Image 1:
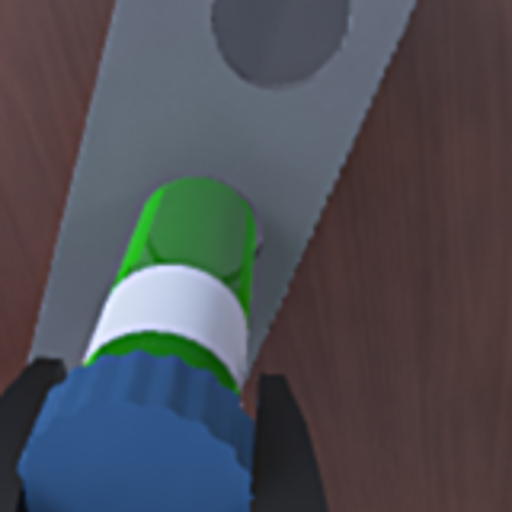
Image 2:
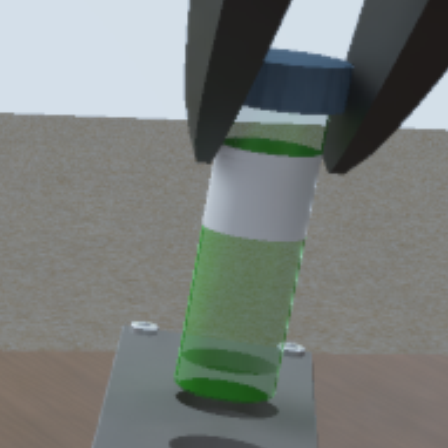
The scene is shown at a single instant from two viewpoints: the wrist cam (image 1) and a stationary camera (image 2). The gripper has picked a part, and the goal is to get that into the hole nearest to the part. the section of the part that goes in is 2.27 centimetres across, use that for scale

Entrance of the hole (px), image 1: (202, 235)
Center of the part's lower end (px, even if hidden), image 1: (197, 232)
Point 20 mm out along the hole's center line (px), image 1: (192, 281)
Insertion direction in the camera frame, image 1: [0.10, -0.59, 0.80]
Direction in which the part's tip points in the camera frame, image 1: [0.10, -0.59, 0.80]
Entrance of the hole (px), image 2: (226, 403)
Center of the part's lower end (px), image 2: (223, 390)
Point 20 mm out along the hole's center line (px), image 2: (242, 320)
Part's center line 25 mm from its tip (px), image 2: (243, 285)
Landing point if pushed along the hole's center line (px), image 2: (221, 401)
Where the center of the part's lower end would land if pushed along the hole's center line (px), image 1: (199, 227)
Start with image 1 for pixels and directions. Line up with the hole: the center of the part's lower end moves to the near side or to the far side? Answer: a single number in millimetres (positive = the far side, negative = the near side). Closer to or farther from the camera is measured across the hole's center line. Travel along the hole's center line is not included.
+1.5
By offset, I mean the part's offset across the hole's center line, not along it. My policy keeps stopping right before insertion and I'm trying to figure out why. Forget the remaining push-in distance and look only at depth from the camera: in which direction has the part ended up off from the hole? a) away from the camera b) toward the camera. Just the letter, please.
b
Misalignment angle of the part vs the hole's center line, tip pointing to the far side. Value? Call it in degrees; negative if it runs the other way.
0.0
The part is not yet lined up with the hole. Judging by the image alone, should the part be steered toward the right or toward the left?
Toward the right
